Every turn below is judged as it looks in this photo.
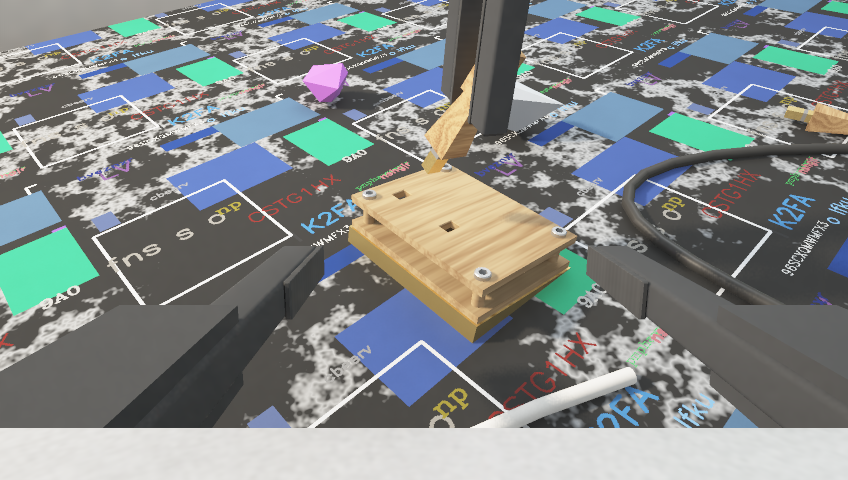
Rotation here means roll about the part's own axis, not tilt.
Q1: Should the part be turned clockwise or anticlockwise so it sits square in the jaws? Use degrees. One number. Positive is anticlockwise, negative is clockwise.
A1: -23
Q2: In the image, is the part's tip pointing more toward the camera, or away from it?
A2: Away
